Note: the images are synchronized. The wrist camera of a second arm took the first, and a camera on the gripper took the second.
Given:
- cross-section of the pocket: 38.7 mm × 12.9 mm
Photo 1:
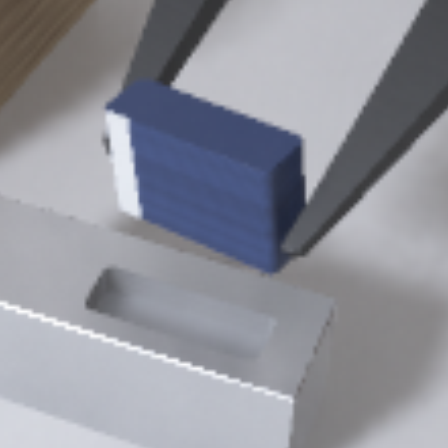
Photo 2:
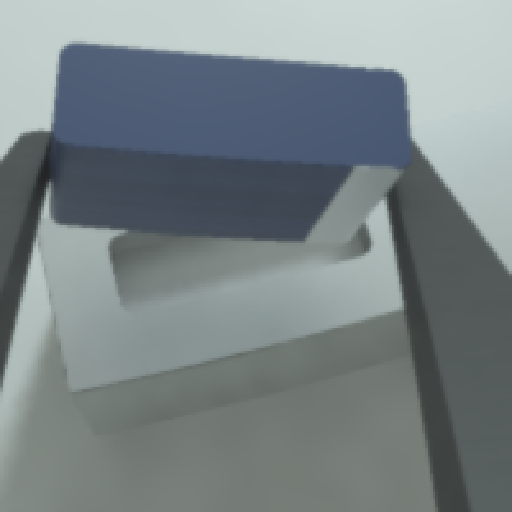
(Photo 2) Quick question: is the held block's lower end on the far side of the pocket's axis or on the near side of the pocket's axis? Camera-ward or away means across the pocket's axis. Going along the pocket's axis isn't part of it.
near side
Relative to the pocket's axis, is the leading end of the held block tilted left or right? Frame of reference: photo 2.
left
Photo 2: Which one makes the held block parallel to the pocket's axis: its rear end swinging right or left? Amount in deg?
left, 9°
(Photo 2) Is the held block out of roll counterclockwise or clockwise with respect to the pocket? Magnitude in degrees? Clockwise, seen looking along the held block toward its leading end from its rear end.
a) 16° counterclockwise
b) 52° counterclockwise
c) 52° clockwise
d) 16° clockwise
d
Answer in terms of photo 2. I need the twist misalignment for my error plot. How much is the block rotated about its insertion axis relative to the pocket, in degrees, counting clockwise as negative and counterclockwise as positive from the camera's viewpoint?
-16°
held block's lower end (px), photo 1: [211, 223]
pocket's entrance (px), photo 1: [179, 312]
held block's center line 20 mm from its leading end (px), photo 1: [203, 141]
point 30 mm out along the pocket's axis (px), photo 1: [182, 213]
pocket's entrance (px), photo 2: [240, 246]
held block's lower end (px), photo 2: [204, 191]
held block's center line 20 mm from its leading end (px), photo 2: [230, 124]
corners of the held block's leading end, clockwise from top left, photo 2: [56, 134], [349, 156], [353, 245], [47, 224]
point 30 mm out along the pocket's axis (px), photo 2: [244, 163]
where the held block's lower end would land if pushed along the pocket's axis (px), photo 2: [206, 264]
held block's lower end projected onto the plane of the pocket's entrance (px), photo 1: [207, 315]
